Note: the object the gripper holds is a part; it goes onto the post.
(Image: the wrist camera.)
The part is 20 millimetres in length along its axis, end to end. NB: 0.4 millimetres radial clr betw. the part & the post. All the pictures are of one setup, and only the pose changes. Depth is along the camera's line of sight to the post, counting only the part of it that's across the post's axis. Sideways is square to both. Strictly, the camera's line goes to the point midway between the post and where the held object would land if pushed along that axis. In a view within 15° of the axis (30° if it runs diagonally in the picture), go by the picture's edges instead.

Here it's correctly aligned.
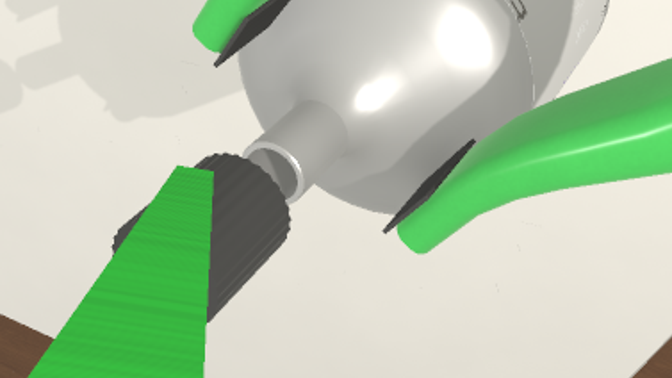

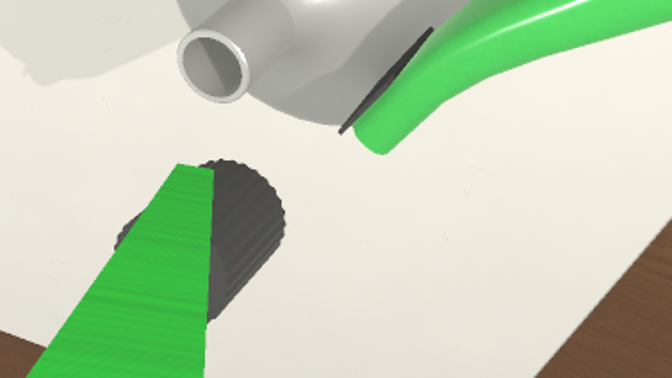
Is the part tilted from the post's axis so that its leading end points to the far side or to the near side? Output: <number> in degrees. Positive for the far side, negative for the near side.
+8
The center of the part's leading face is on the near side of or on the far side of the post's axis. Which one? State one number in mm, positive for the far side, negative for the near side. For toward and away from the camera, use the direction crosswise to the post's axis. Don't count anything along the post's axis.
+17.2
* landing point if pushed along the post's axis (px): (237, 206)
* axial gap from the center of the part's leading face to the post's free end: 1.6 mm

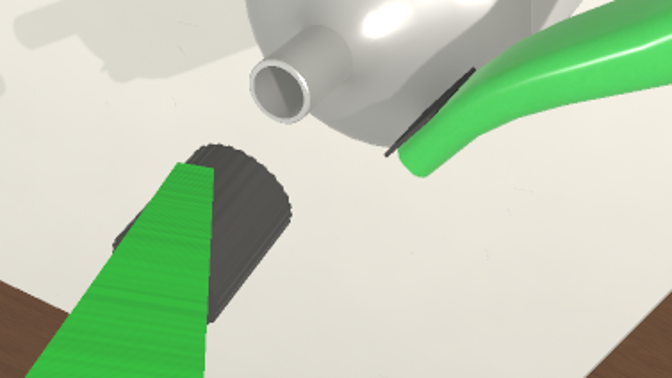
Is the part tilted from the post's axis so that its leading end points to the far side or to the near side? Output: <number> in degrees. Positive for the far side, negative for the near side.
-11
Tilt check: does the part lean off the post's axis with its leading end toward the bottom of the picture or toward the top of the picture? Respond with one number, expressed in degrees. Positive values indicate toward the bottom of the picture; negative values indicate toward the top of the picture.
-7
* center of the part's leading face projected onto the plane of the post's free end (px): (305, 130)
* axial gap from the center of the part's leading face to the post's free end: 20.0 mm

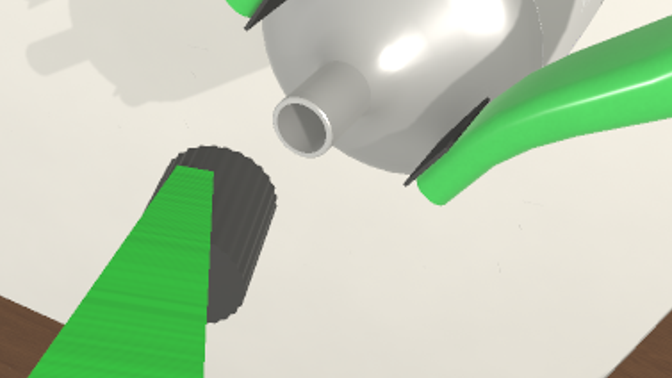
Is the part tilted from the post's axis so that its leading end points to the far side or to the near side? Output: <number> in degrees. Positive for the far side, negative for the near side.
+7
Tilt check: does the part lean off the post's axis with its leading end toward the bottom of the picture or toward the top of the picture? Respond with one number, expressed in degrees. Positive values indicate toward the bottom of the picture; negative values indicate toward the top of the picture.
-16
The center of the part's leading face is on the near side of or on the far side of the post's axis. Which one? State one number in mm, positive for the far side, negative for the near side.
+0.8
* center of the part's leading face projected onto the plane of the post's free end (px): (293, 124)
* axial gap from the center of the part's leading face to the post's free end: 23.2 mm

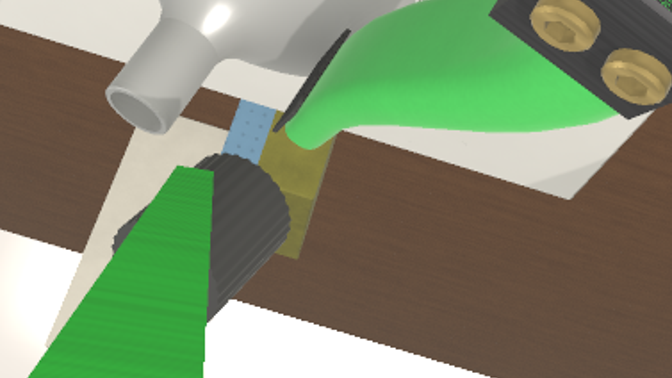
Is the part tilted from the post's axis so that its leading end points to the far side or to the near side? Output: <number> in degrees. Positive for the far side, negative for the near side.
+22
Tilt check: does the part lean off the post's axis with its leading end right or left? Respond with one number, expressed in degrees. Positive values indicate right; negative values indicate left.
+12
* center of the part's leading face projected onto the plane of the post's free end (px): (261, 171)
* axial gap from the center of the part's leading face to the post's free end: 6.5 mm

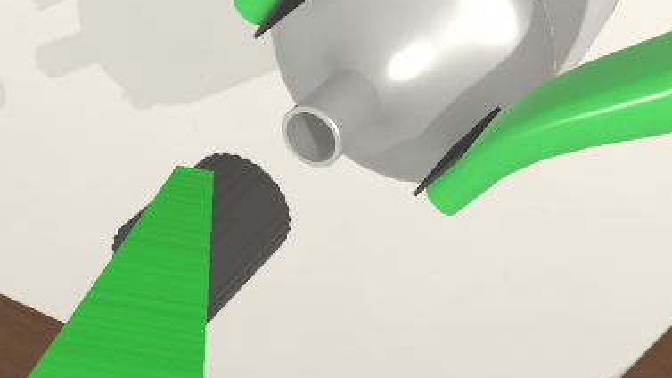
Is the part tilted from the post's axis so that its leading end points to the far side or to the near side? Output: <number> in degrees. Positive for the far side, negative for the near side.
0
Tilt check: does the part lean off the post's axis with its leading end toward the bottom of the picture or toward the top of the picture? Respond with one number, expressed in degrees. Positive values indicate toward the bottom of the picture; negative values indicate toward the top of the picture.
0
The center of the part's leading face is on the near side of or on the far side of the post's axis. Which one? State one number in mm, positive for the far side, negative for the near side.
0.0
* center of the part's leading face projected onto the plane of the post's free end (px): (310, 137)
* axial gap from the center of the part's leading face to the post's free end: 22.3 mm

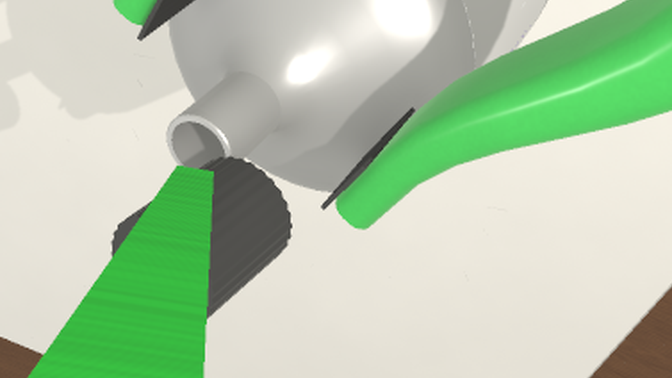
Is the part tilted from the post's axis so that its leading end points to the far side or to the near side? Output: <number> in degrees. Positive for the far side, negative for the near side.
0
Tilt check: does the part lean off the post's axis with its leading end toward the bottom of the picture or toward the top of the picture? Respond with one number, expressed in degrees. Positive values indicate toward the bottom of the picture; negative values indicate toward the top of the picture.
+6
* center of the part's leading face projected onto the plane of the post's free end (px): (246, 205)
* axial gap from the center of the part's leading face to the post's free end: 1.1 mm
